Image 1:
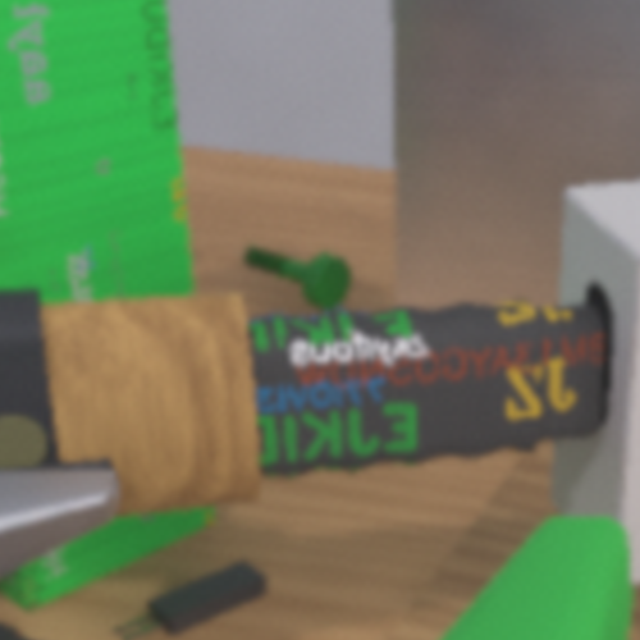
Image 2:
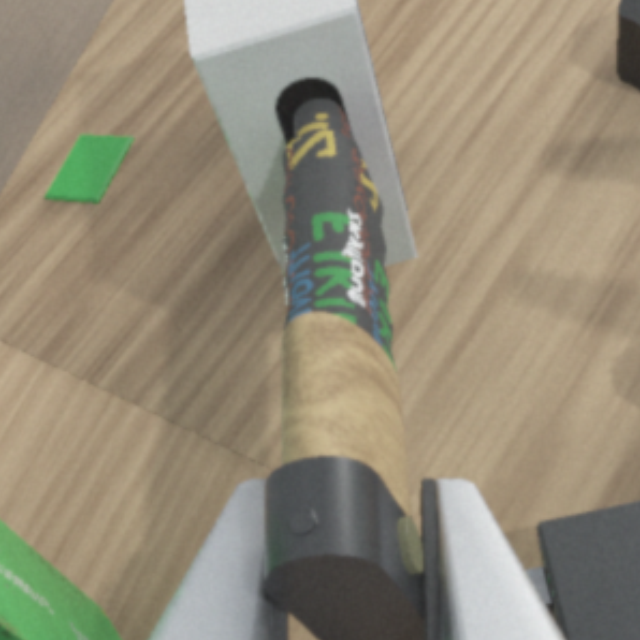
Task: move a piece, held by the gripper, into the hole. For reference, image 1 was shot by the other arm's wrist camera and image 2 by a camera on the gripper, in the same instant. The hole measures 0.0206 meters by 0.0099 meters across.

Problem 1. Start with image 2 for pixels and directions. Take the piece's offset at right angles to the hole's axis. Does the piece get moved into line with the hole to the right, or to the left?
left
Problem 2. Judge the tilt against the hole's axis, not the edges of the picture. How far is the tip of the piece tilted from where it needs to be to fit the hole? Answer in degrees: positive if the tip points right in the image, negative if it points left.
+7°
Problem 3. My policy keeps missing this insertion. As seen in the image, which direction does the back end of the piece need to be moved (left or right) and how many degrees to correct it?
Right, 7 degrees
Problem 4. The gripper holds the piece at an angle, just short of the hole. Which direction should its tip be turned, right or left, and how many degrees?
Left, 7 degrees
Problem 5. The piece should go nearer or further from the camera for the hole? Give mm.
Nearer, 1.2 mm.
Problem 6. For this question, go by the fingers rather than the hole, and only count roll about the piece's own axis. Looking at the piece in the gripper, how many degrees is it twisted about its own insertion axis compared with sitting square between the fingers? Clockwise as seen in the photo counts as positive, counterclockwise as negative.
-19°
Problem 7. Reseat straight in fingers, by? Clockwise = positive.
+19°
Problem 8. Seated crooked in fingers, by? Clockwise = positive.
-19°
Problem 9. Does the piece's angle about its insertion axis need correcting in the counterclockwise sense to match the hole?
No.
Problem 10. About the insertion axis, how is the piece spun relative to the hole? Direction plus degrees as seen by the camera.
CCW 7°
